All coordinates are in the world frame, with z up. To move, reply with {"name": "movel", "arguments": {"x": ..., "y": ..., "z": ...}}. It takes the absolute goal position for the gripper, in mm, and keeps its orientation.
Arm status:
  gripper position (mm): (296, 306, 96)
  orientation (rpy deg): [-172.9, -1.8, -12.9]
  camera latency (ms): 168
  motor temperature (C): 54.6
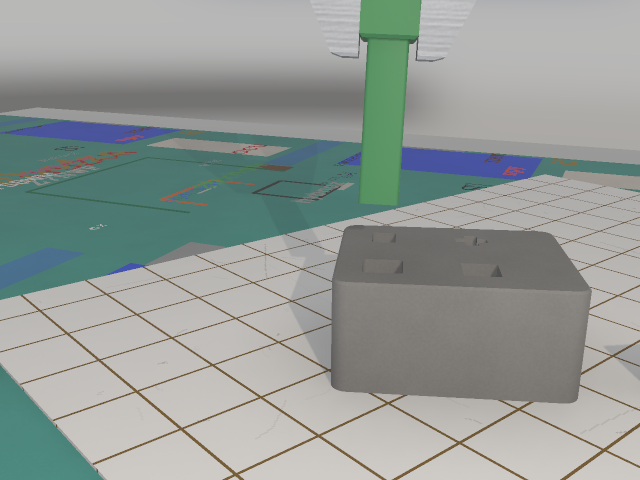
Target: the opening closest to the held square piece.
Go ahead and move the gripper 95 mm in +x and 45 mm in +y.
{"name": "movel", "arguments": {"x": 391, "y": 351, "z": 96}}
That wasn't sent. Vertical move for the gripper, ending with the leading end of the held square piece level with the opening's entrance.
{"name": "movel", "arguments": {"x": 296, "y": 306, "z": 78}}
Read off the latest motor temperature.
54.6 C
